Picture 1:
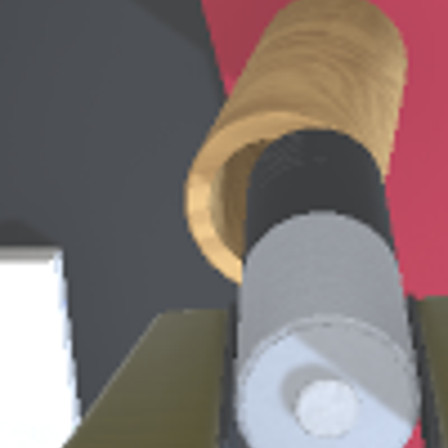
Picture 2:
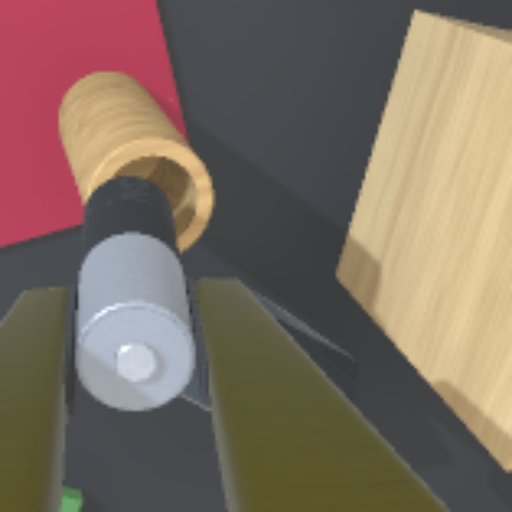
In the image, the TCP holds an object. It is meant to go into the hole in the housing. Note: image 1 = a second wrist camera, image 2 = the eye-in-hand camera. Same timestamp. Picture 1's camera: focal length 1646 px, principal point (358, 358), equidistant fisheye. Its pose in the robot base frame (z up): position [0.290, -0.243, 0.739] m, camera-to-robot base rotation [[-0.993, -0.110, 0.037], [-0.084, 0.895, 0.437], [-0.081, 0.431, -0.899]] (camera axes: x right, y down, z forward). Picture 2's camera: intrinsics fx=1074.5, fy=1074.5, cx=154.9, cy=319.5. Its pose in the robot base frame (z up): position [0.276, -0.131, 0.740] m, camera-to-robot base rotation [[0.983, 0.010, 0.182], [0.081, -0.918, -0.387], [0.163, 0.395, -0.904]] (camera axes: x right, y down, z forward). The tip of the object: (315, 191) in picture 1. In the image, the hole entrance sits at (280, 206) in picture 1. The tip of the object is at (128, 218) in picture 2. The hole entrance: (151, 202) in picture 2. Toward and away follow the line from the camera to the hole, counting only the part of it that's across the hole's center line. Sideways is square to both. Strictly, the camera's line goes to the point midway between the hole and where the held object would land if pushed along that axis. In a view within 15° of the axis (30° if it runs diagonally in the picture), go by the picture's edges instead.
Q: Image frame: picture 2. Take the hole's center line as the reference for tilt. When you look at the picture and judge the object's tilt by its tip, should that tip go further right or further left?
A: The tip should go further left.

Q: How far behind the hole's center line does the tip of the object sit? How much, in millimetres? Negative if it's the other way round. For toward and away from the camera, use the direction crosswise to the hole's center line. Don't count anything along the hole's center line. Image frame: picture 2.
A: 0

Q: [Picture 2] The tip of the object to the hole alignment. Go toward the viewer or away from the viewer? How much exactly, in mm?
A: 0 mm
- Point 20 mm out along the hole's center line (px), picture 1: (254, 280)
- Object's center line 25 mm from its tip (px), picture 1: (320, 281)
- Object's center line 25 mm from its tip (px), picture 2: (131, 277)
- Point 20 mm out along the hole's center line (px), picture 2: (173, 243)
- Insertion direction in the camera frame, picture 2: [-0.16, -0.40, 0.90]
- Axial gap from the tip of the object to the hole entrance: 1 mm
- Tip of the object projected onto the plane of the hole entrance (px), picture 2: (127, 216)
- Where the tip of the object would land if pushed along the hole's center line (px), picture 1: (316, 188)
